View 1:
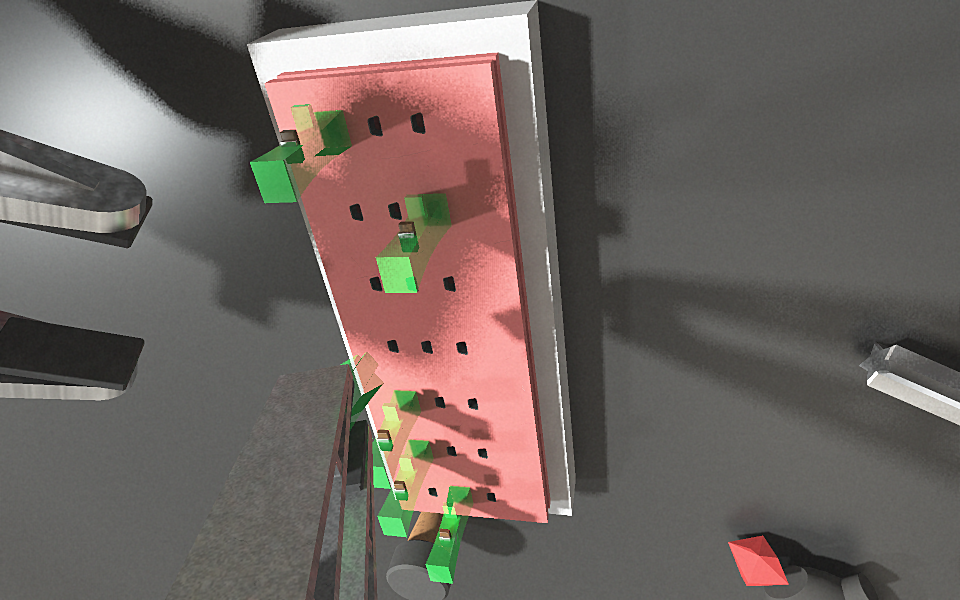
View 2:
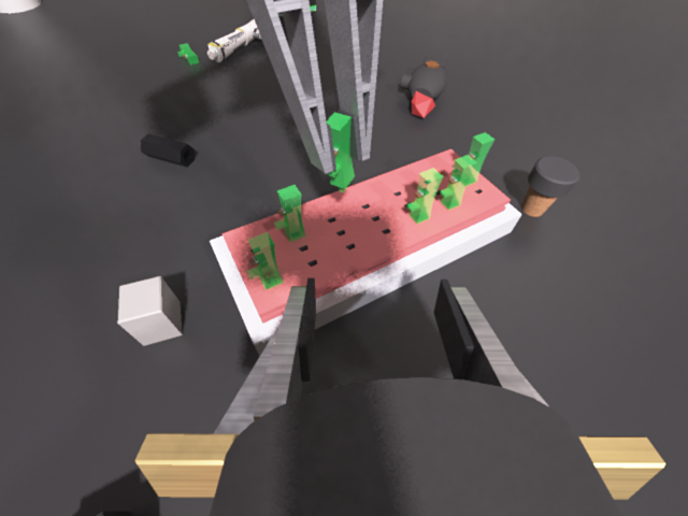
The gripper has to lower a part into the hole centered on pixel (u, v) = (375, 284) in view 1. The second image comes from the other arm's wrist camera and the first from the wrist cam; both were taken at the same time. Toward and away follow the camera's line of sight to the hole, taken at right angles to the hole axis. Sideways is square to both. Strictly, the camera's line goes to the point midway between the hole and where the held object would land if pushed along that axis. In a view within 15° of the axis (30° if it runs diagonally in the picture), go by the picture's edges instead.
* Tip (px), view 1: [369, 359]
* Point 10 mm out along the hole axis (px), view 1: [361, 306]
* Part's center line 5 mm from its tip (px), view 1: [360, 373]
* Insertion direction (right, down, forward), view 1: [0.20, -0.56, 0.80]
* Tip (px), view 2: [343, 189]
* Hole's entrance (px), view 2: [351, 246]
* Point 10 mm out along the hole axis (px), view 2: [351, 233]
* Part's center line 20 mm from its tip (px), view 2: [340, 152]
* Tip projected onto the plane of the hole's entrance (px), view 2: [342, 233]
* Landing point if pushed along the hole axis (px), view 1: [409, 285]
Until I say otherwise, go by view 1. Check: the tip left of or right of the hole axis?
Right
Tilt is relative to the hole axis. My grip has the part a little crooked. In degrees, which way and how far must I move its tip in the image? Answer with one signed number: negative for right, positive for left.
3°
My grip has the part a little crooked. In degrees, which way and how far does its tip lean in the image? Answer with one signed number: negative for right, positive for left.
-3°
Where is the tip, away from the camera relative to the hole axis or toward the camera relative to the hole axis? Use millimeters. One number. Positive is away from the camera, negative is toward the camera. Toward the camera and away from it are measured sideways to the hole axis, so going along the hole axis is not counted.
-5.2
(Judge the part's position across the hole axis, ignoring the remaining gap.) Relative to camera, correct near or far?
Far
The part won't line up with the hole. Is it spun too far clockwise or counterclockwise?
It's spun 31° too far counterclockwise.
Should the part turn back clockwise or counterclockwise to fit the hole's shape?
clockwise
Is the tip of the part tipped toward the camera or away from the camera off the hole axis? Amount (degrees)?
4° away
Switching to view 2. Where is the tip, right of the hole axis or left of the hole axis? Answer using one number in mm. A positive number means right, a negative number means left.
-4.4
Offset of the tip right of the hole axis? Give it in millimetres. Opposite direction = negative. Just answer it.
-4.4
